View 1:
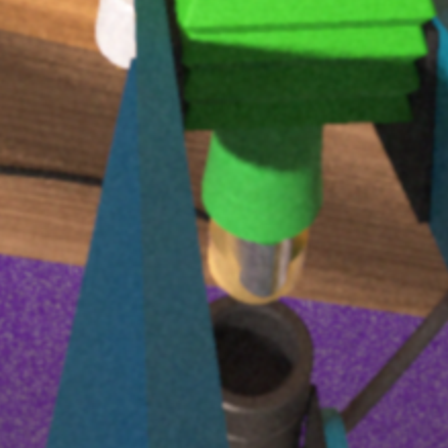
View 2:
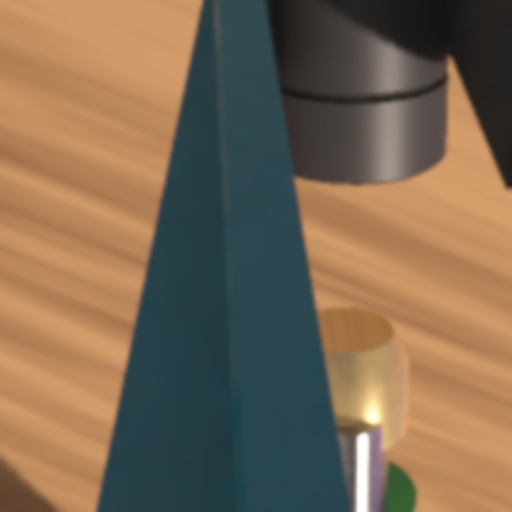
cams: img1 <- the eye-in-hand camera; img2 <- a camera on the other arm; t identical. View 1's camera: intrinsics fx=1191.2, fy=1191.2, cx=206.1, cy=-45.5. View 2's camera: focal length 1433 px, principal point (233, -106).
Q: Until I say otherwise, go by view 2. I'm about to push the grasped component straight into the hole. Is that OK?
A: Yes. It's lined up and straight, so slide it straight in.
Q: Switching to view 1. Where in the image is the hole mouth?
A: (248, 348)
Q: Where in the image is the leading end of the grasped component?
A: (255, 272)
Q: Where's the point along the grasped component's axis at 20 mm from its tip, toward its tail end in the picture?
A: (264, 173)
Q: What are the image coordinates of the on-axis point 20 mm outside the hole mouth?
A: (256, 264)
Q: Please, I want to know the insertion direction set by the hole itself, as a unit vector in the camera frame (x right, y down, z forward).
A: [-0.02, 0.73, 0.68]
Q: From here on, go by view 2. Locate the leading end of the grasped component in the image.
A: (346, 329)
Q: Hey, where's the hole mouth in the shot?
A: (348, 148)
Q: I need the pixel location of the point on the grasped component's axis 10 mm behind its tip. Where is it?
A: (345, 426)
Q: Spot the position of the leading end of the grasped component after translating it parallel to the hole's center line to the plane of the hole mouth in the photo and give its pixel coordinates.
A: (348, 148)
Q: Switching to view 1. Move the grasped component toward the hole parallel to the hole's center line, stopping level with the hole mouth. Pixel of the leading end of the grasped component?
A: (248, 347)
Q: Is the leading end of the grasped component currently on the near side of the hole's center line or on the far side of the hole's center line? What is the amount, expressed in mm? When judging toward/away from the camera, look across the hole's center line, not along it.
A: 0 mm
